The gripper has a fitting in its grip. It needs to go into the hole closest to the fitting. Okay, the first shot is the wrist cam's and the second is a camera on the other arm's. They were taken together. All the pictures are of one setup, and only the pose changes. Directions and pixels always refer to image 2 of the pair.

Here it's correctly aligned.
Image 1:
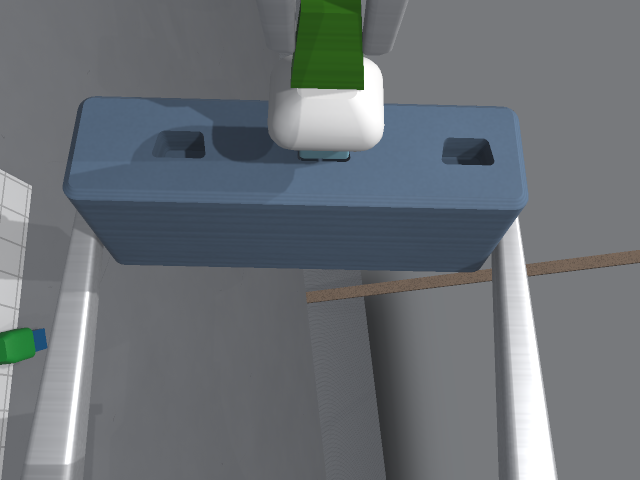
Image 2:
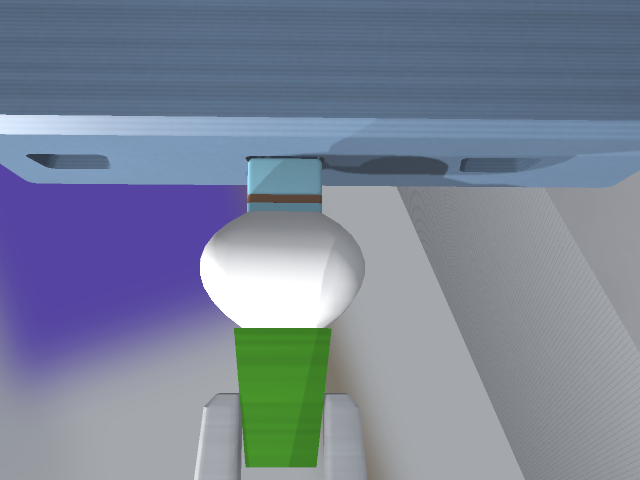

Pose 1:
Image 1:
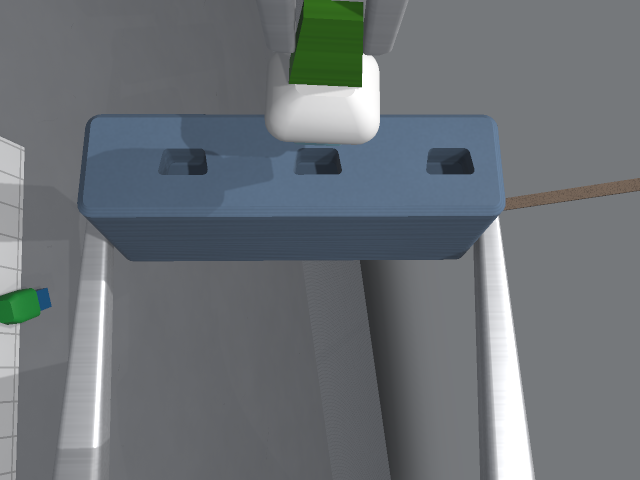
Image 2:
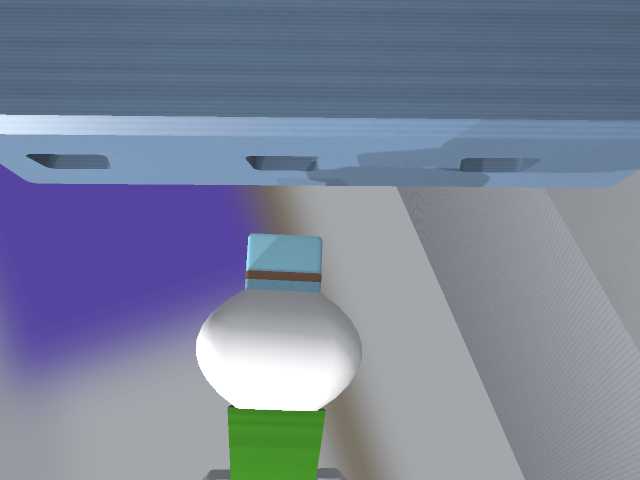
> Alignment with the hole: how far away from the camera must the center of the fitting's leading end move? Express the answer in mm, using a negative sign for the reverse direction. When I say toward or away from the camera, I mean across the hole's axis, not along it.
-1.4

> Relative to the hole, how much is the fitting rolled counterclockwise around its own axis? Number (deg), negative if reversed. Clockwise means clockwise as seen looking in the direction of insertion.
-2

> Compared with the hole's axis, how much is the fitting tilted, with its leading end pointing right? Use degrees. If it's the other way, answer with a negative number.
2

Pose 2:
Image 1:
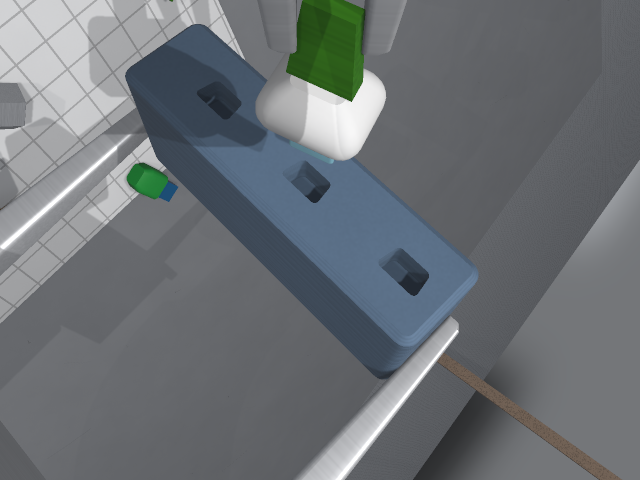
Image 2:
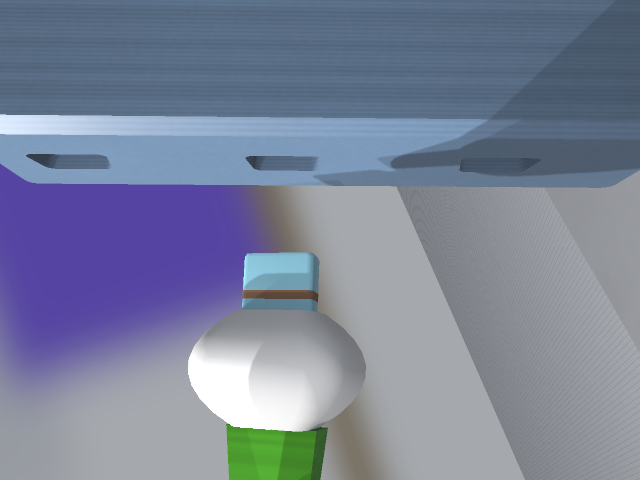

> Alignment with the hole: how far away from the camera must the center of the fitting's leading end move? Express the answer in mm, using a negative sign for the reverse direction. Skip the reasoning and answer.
-1.7

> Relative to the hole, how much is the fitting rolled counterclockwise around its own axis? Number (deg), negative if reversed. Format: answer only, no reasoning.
20

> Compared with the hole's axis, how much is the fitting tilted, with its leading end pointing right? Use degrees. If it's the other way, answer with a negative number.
2

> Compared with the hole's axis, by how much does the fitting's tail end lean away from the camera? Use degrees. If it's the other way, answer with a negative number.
1

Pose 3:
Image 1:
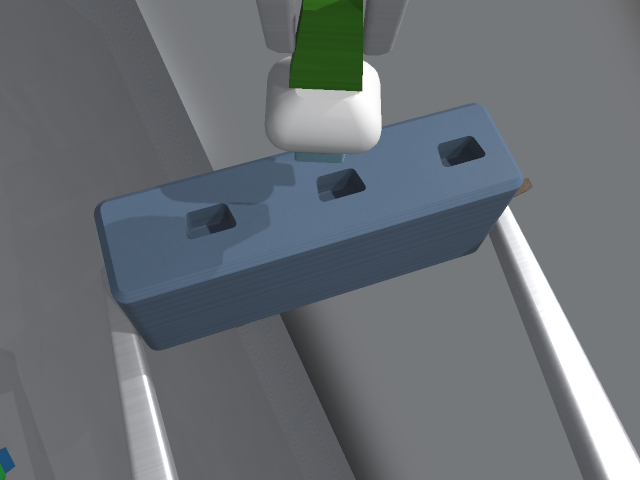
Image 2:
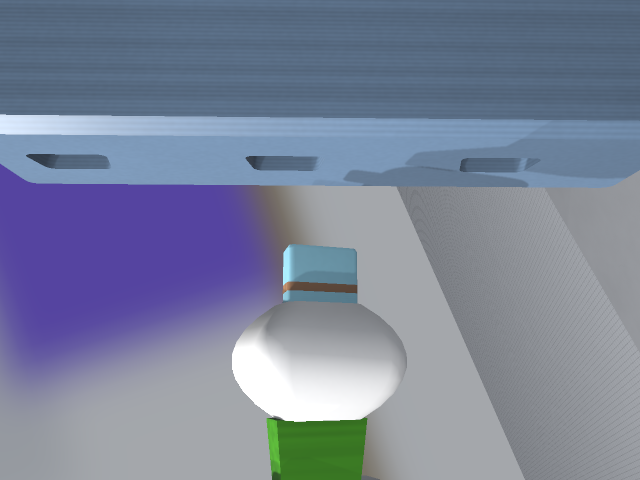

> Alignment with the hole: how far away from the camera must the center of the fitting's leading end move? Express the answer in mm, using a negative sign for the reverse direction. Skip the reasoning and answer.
-2.2

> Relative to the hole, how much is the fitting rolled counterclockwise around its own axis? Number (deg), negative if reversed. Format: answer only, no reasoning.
-20

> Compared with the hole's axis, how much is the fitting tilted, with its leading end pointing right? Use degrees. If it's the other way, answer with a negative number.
0

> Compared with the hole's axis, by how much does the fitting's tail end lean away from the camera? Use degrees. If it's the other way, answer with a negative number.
0

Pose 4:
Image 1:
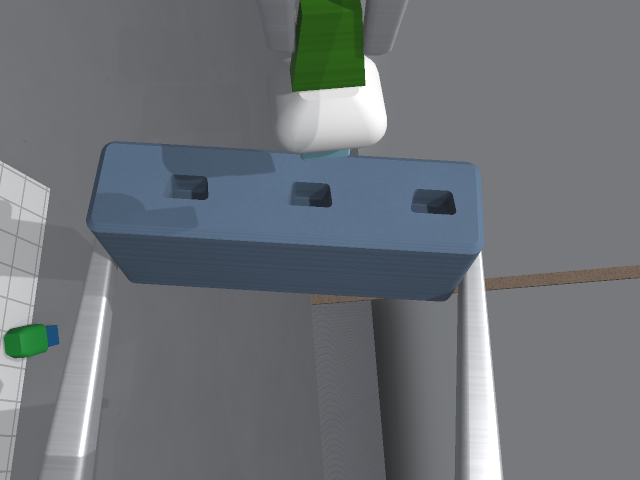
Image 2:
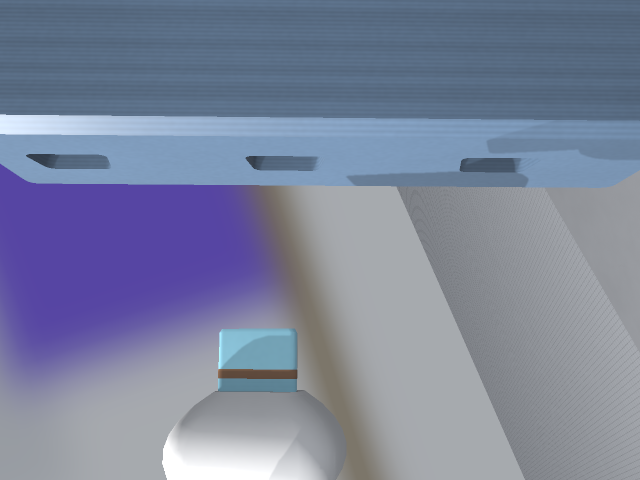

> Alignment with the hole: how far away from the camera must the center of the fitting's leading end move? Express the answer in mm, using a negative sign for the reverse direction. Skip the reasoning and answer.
0.7

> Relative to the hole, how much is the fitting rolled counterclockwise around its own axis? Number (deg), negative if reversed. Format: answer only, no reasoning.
10

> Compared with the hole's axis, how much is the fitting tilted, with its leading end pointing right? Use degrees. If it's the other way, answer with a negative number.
0

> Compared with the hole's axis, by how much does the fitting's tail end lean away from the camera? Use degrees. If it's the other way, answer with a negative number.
0

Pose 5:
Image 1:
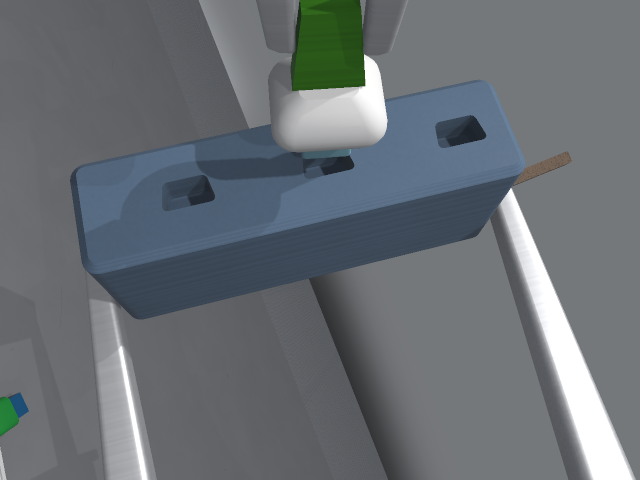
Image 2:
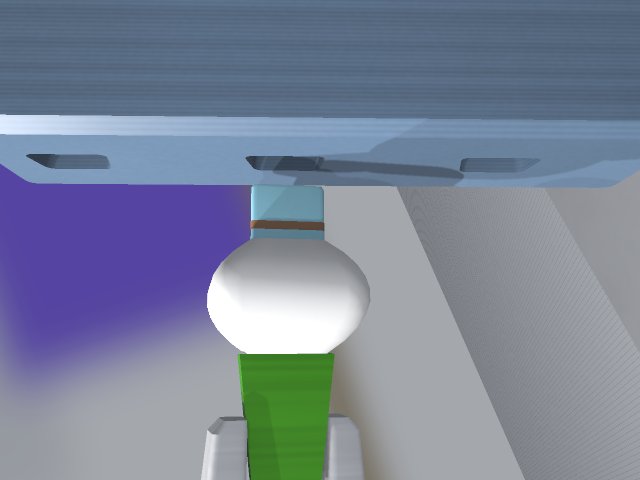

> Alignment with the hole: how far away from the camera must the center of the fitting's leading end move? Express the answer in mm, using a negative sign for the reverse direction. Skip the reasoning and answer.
-1.5

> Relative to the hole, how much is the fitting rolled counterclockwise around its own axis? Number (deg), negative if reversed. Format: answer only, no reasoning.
-10

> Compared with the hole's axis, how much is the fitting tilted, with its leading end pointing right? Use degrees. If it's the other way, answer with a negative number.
-1

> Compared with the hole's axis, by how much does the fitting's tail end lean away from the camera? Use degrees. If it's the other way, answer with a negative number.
2
